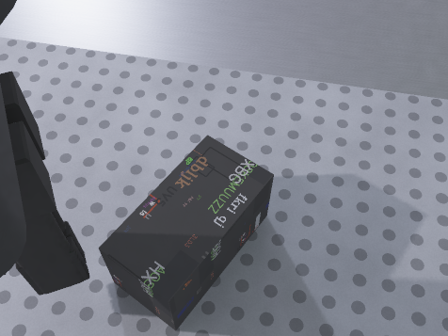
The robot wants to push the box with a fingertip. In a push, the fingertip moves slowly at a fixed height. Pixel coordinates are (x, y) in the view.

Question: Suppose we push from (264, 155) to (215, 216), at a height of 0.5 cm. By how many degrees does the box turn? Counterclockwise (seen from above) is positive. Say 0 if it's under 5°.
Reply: 0
